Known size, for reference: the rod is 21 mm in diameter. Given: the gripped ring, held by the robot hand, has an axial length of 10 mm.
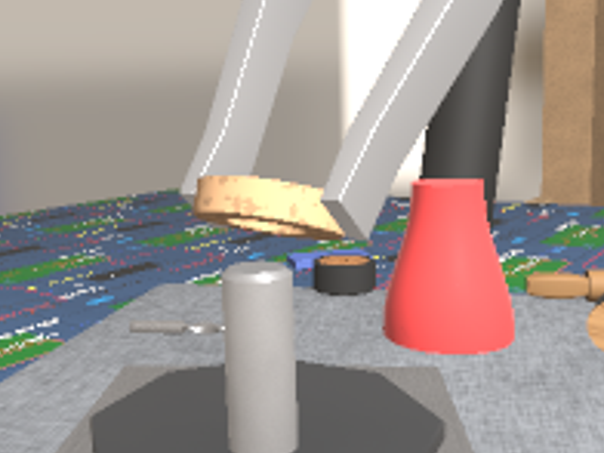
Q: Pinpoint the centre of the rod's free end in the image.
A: (256, 267)
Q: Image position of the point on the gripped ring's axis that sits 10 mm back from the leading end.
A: (272, 193)
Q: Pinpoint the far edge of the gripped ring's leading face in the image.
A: (263, 233)
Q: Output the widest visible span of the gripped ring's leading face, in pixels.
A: 153 px
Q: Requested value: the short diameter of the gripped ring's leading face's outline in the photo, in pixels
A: 16 px
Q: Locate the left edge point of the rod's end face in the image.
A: (227, 268)
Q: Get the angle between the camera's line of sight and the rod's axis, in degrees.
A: 77°
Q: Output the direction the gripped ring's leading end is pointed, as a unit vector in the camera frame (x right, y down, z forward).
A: [-0.16, 0.98, -0.11]
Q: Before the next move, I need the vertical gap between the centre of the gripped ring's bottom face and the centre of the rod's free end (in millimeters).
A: 12.3 mm
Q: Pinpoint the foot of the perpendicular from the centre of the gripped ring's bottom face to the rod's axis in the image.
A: (254, 226)
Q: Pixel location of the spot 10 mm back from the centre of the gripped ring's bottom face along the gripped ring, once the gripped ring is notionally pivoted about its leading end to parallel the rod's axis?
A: (266, 192)
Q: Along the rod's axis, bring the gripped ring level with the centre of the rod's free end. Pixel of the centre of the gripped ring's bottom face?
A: (269, 268)
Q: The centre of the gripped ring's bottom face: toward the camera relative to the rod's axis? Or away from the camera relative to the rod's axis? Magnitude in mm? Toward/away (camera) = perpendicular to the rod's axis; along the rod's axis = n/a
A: Hard to tell from this view: somewhere between 9.0 mm toward and 9.0 mm away. A closer look or another angle would help.
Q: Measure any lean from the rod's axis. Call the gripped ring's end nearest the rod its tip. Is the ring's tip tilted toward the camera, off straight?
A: Yes.
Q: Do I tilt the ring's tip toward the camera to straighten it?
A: No.
